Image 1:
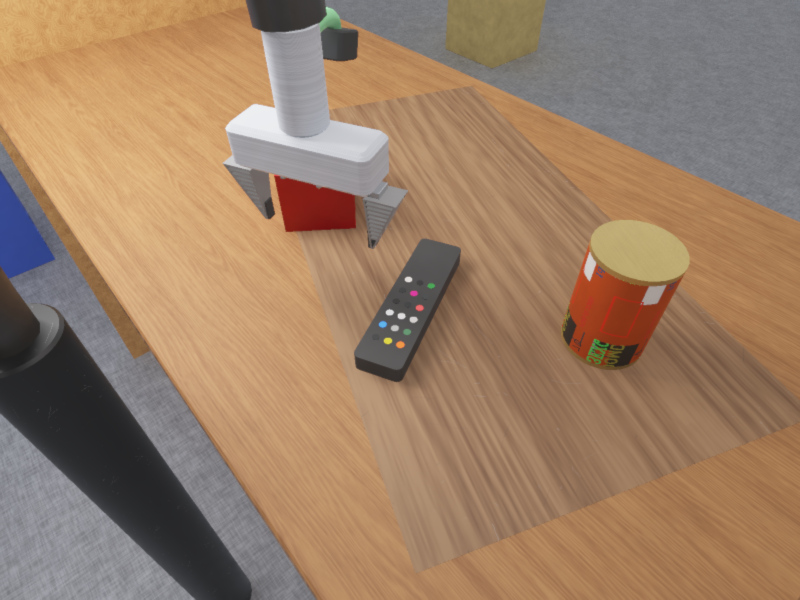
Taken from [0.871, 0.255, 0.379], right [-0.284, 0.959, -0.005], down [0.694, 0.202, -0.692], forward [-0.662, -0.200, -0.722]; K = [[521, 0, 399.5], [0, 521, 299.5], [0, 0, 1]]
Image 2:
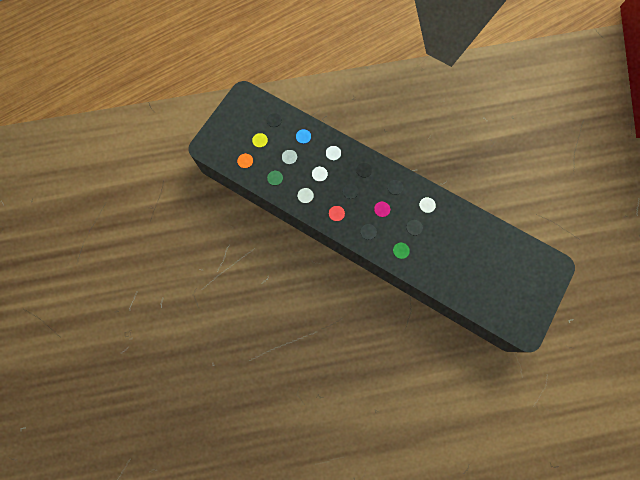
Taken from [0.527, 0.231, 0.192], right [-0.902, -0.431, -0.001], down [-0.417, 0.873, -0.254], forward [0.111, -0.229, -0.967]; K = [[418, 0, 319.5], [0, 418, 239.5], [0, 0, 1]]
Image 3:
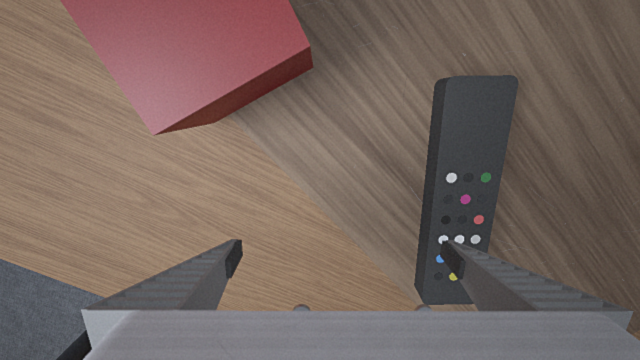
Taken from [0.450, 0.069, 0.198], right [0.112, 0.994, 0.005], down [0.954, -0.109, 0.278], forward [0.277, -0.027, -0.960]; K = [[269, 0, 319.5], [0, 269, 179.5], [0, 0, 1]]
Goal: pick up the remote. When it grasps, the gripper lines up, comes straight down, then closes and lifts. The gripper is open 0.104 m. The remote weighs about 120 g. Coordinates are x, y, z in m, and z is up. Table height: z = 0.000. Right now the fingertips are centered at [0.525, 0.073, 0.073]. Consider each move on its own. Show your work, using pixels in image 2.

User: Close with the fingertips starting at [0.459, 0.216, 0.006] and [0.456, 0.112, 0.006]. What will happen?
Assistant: Open fingertips: [481, 390] and [561, 184]
Their height above the table: 0.006 m
Way in: clear.
The fingers overlap it by 0.012 m from their tips.
Width at the pads: 0.045 m
Once gripped, the pads press on it head-on.
Weight: about 120 g
Center of mass: [371, 211], 0.075 m horizontally from the middle of where it's gripped
The pads can hold that.
Answer: It's held firmly, and lifts cleanly.

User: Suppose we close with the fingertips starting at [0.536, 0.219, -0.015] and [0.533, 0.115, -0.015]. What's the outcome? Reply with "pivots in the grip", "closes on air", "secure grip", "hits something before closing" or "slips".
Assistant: Open fingertips: [314, 318] and [401, 146]
Their height above the table: -0.015 m
Way in: a finger hits the table at [415, 135].
Answer: hits something before closing

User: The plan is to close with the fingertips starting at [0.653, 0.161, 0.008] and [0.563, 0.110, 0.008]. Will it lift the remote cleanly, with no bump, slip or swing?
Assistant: Open fingertips: [150, 106] and [359, 92]
Their height above the table: 0.008 m
Way in: clear.
The fingers overlap it by 0.010 m from their tips.
They meet a corner or a slope.
That's too steep for friction to hold.
Answer: No.

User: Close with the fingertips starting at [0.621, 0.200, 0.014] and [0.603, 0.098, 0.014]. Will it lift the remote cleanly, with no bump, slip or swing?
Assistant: Open fingertips: [161, 194] and [297, 37]
Their height above the table: 0.014 m
Way in: clear.
The fingers overlap it by 0.004 m from their tips.
Width at the pads: 0.045 m
Once gripped, the pads press on it head-on.
Weight: about 120 g
Center of mass: [371, 211], 0.082 m horizontally from the middle of where it's gripped
The pads can hold that.
Answer: Yes.

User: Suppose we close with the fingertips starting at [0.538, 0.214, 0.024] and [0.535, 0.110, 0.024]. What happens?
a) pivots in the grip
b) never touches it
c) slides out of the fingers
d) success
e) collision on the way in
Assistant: Open fingertips: [313, 300] and [417, 96]
Their height above the table: 0.024 m
Way in: clear.
Between the pads: nothing. They close 0.005 m short of it.
Answer: b
